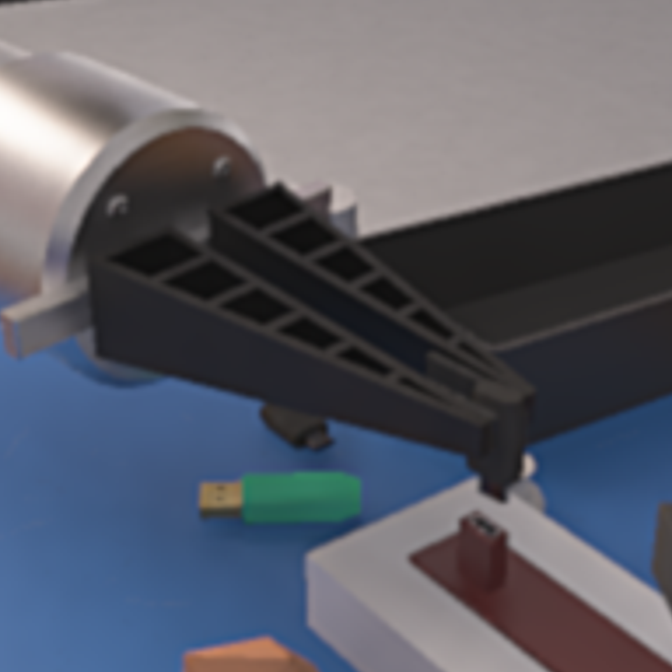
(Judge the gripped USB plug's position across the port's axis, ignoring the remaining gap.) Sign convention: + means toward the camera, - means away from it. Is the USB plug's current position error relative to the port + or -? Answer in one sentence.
The error is +.
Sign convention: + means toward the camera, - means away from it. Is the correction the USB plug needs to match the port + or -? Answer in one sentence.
The correction is -.
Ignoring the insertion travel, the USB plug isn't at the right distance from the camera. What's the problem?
It's too close to the camera.
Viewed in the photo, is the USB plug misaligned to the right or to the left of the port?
Right
